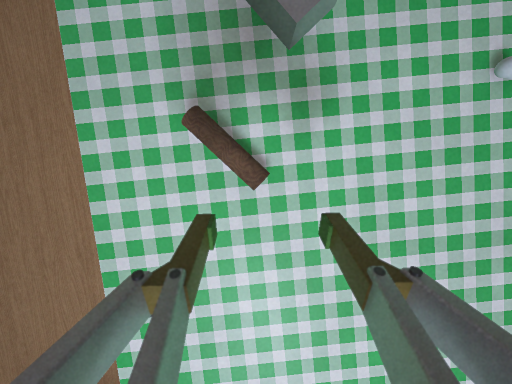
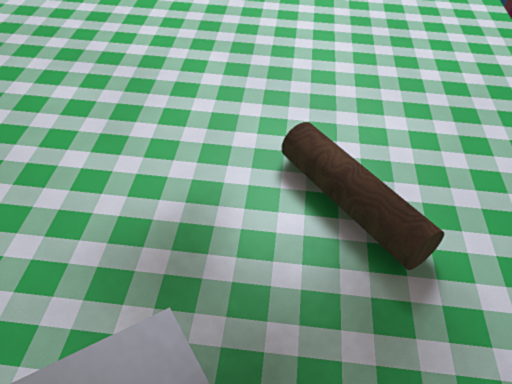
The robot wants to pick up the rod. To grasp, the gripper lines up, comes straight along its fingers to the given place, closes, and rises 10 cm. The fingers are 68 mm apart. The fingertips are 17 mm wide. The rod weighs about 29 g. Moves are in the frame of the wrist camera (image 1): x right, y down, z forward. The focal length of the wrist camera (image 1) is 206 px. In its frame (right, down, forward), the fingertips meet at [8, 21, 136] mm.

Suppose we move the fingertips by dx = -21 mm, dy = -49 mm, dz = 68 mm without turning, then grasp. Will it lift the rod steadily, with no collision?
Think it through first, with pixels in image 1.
Open fingertips: [209, 163] and [277, 163]
Their height above the table: 23 mm
Way in: clear.
The fingers overlap it by 5 mm from their tips.
They meet a corner or a slope.
That's too steep for friction to hold.
Answer: No.

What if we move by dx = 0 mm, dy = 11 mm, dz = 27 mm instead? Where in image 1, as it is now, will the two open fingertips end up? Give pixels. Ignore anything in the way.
[223, 232] and [308, 231]

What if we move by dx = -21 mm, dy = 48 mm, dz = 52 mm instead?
[204, 268] and [279, 267]
